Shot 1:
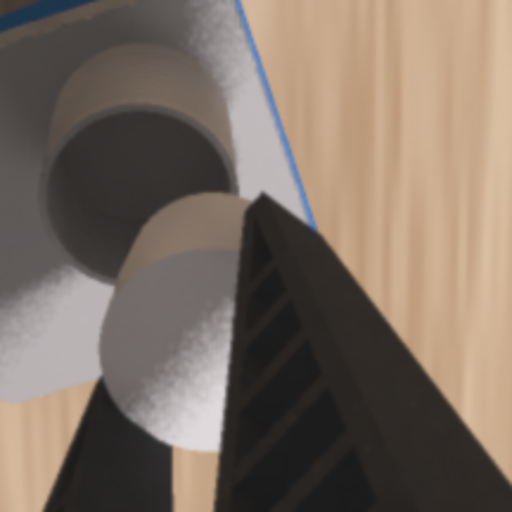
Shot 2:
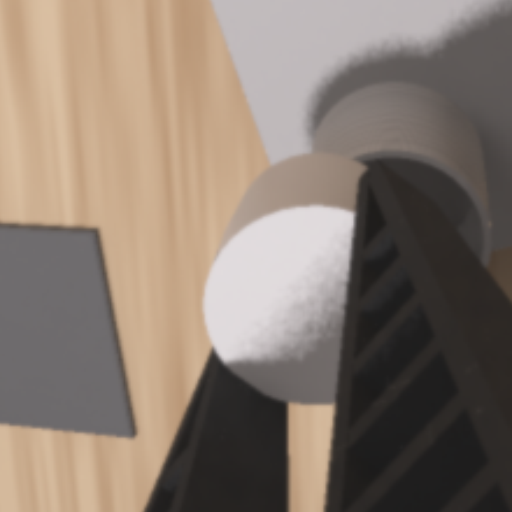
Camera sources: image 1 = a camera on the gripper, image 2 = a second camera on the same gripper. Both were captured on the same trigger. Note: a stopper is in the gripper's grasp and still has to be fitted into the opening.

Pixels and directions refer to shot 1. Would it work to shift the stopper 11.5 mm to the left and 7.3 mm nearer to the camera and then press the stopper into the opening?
Not yet. Swing the stopper's tail end 3 degrees to the right, pivoting on its leading end. Then make that move, and slide it straight in.

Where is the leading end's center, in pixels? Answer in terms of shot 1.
[214, 271]

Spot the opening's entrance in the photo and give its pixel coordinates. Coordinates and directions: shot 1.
[139, 198]

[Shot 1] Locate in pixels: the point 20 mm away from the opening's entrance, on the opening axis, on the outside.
[136, 257]

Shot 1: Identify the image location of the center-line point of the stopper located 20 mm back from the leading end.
[212, 341]

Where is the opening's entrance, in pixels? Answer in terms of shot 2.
[393, 239]

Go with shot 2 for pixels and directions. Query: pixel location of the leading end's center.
[318, 229]

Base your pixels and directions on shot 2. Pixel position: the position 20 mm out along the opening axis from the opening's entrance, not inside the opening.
[391, 305]

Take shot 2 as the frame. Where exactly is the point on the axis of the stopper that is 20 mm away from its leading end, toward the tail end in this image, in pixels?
[315, 297]

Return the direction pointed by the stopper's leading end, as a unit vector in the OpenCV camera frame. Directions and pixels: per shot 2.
[0.02, -0.26, 0.97]

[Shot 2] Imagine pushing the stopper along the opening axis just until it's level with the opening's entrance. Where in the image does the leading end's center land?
[323, 197]

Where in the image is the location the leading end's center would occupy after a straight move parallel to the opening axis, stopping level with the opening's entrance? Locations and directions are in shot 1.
[211, 238]

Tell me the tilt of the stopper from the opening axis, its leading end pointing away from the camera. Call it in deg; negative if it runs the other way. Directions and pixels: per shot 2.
0

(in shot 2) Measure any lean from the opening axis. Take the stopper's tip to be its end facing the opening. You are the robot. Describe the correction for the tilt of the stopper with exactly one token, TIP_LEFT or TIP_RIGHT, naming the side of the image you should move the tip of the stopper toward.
TIP_RIGHT

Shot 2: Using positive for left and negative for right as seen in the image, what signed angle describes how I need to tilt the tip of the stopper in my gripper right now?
-3°
